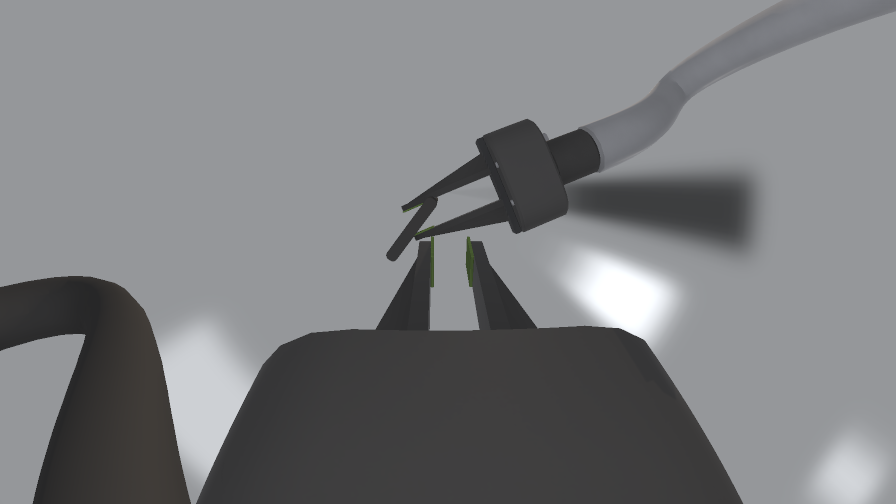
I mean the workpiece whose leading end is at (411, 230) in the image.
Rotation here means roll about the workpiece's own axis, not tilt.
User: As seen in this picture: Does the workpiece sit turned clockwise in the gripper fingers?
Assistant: No
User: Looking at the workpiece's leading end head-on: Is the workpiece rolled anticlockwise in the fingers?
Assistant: Yes
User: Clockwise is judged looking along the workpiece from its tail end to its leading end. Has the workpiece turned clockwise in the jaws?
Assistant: Yes
